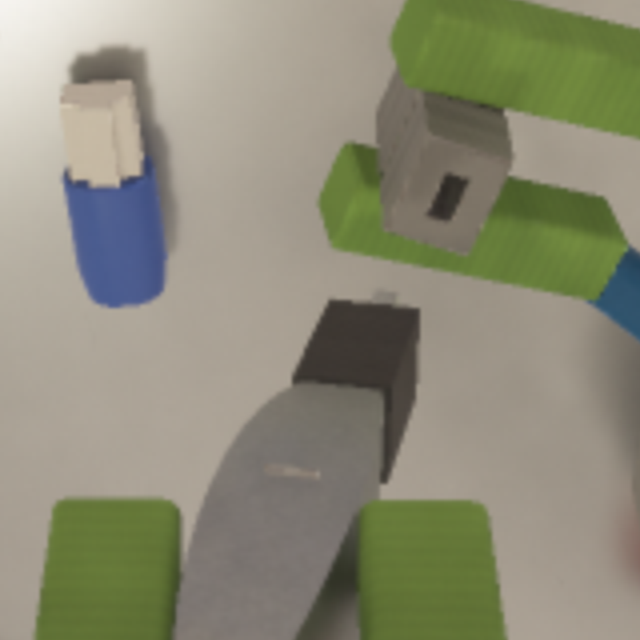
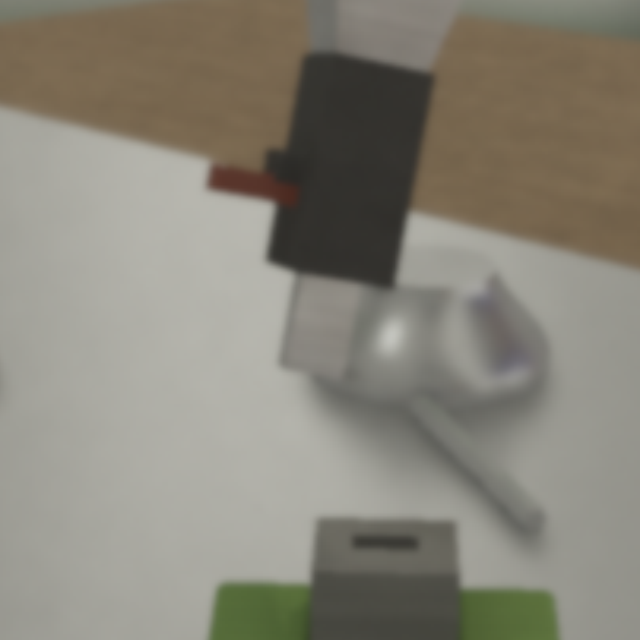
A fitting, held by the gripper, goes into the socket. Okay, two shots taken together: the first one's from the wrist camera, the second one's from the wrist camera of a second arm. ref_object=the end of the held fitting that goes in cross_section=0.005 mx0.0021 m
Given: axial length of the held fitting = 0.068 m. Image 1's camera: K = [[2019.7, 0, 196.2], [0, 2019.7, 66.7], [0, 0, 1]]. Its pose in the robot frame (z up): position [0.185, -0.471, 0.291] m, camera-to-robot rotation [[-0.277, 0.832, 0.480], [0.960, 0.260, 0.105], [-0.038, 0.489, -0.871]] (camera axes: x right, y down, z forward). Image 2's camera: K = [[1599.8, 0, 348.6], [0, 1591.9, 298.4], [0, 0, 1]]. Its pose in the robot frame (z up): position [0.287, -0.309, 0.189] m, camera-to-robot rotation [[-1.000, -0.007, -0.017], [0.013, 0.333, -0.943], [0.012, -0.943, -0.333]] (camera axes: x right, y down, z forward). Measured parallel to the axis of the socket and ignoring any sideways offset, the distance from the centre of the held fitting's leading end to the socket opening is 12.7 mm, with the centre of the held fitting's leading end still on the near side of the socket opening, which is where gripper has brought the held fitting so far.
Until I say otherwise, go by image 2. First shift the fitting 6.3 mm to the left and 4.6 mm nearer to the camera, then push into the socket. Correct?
Not yet. That move goes the wrong way. Tilt the fitting's back end 10° to the left and 15° nearer to the camera, pivoting on its leading end. Twist it 20° clockwise, as seen from its back end. Shift the fitting 6.3 mm to the right and 4.6 mm nearer to the camera. Then guide it straight in.

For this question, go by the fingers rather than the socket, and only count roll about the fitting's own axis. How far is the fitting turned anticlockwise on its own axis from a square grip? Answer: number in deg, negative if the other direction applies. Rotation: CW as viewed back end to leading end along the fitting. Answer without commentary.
-2
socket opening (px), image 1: (448, 198)
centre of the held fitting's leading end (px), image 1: (386, 315)
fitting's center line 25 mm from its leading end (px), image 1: (340, 428)
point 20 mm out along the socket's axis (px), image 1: (463, 323)
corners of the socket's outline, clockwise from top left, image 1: (446, 173), (470, 180), (449, 223), (426, 216)
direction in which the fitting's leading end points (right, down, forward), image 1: [0.24, -0.25, 0.94]
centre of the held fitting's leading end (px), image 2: (309, 372)
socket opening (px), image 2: (386, 541)
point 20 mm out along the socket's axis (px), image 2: (391, 307)
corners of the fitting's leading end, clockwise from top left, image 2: (276, 366), (334, 374), (342, 379), (284, 370)
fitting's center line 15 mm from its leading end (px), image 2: (344, 189)
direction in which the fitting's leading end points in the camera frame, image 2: [-0.19, 0.98, 0.07]
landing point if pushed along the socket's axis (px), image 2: (309, 514)
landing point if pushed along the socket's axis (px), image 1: (381, 237)

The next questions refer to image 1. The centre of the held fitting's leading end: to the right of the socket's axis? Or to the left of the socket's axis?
left
